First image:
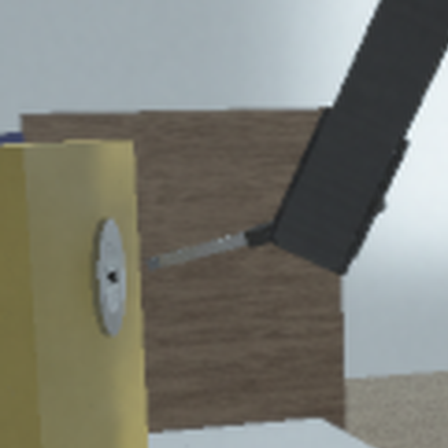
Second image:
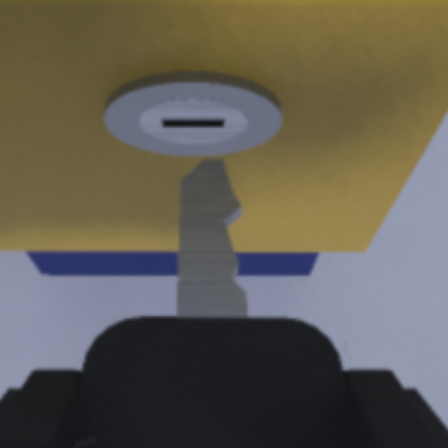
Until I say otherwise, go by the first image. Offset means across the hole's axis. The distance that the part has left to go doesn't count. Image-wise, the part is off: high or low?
High

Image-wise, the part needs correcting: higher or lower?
Lower

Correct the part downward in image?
Yes

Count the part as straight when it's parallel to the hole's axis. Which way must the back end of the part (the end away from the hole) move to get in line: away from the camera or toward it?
Away from the camera

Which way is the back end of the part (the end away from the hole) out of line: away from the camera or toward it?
Toward it

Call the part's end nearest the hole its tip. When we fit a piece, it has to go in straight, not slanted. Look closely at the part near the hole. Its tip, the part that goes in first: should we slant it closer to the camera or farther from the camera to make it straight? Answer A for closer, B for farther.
A

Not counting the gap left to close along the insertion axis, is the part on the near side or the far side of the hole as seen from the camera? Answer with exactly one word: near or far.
far

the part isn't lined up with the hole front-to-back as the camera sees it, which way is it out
back, away from the camera

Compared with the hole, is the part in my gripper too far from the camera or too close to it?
It's too far from the camera.

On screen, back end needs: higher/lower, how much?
Lower, 14°

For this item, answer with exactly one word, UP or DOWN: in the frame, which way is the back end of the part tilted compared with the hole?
UP

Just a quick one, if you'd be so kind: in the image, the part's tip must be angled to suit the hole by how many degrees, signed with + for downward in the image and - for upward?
-14°
